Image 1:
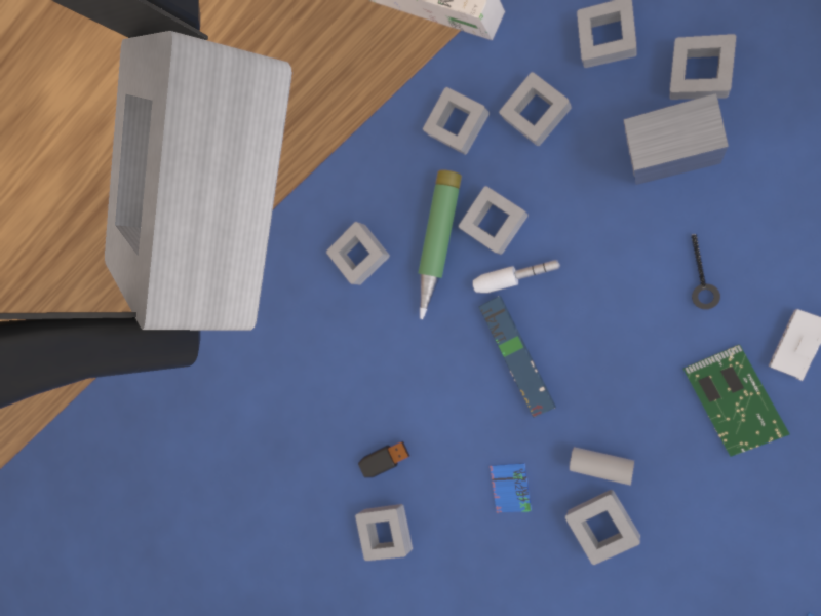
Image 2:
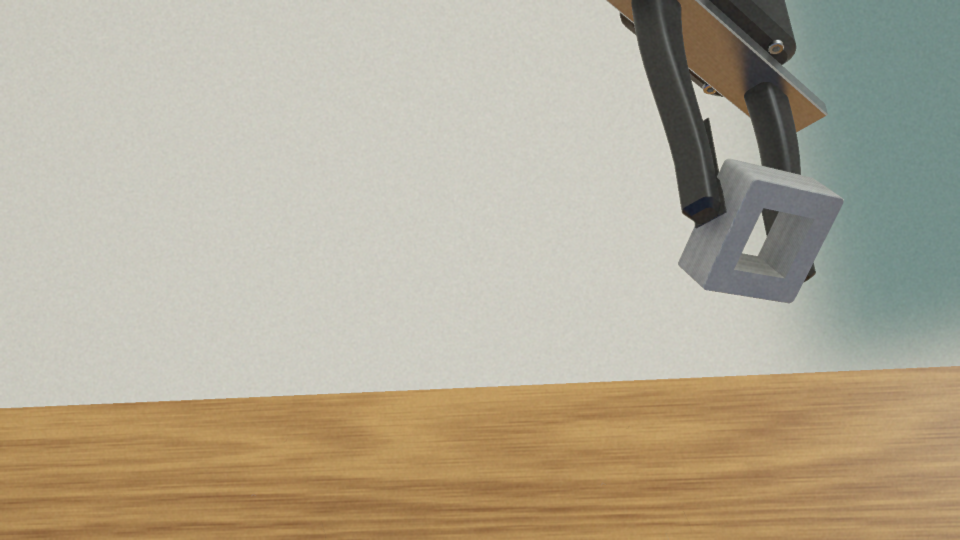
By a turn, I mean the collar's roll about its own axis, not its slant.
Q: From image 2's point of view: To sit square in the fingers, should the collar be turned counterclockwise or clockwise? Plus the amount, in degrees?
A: 18° clockwise
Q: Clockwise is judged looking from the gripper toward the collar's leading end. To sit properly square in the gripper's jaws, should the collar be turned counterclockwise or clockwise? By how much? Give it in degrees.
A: 18° counterclockwise
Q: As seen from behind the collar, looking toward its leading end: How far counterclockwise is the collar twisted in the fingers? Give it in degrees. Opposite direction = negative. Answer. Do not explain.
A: -18
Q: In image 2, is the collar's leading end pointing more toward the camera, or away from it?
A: Toward
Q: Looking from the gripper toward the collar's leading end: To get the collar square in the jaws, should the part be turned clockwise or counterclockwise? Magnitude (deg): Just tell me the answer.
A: 18° counterclockwise
